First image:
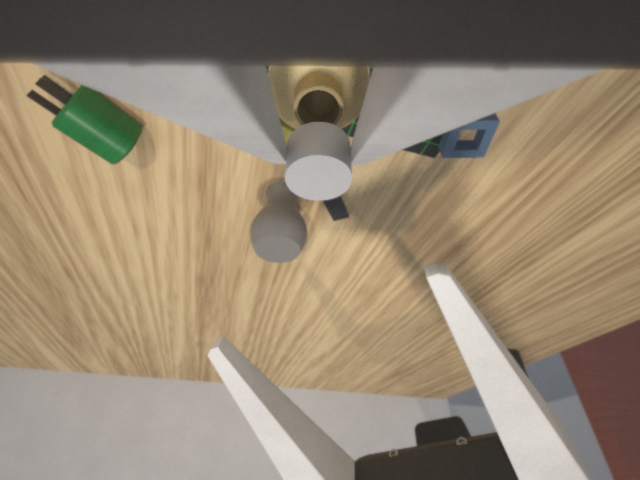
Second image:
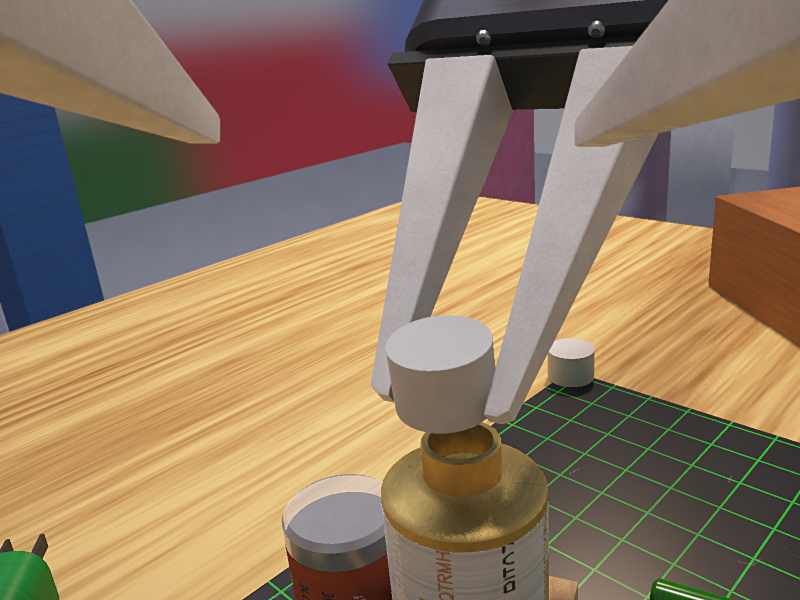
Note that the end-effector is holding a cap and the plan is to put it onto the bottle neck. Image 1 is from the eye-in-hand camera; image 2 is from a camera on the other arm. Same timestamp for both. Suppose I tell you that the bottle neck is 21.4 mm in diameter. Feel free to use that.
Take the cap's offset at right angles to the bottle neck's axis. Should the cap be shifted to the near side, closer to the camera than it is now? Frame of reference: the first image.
Yes
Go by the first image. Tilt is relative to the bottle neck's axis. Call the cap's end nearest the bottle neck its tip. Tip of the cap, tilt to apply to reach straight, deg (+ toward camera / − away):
-6°
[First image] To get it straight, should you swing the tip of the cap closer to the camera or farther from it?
farther
